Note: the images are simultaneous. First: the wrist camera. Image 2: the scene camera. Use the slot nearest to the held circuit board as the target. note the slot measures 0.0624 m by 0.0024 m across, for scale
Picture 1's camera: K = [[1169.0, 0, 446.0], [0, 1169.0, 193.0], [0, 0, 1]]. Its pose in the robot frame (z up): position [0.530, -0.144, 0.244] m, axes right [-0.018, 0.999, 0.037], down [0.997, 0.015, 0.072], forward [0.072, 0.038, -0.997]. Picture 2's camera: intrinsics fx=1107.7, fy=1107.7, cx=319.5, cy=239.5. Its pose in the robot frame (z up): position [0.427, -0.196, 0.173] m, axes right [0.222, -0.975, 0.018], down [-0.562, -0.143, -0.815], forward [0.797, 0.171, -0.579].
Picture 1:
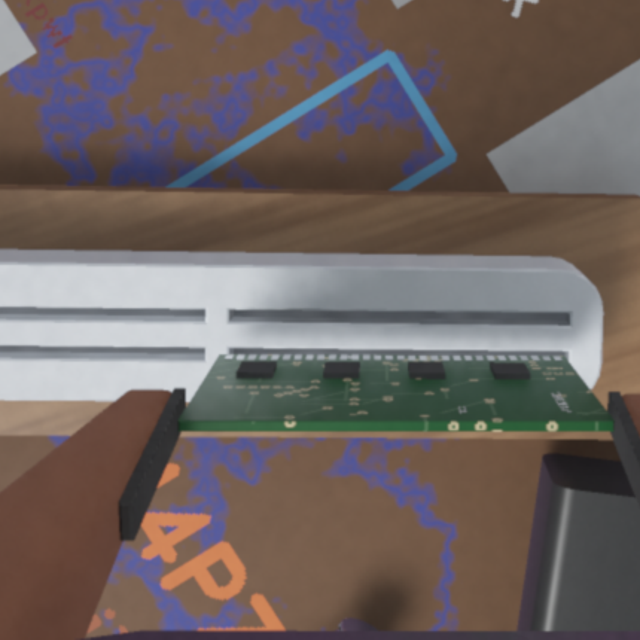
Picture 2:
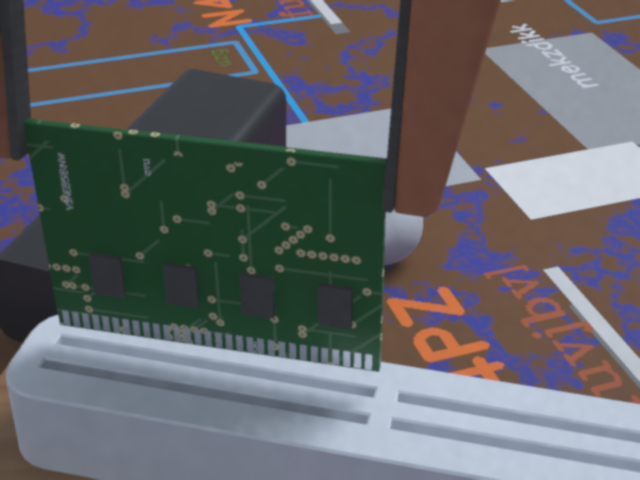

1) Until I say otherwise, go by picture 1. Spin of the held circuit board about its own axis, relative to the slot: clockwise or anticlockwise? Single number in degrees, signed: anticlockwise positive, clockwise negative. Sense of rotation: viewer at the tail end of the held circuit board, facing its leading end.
0.0
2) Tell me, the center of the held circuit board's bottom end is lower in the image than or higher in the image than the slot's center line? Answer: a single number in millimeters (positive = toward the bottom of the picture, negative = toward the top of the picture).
-1
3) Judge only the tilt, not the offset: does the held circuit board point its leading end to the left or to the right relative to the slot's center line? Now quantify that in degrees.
1.4° left
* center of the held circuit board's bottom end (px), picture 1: [393, 359]
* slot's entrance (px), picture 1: [400, 356]
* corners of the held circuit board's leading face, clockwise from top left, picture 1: [225, 354], [559, 355], [558, 364], [225, 363]
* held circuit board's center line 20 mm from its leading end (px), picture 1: [395, 385]
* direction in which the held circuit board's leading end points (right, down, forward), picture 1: [-0.06, -0.07, 1.00]
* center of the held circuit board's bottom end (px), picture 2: [216, 346]
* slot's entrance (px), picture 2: [212, 364]
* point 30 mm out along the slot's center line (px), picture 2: [205, 234]
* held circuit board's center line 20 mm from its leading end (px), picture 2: [209, 258]
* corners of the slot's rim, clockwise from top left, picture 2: [62, 334], [374, 387], [371, 396], [57, 342]
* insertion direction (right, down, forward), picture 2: [-0.02, 0.82, 0.58]
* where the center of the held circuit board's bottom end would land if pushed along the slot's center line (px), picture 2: [217, 367]
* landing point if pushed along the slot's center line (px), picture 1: [393, 353]
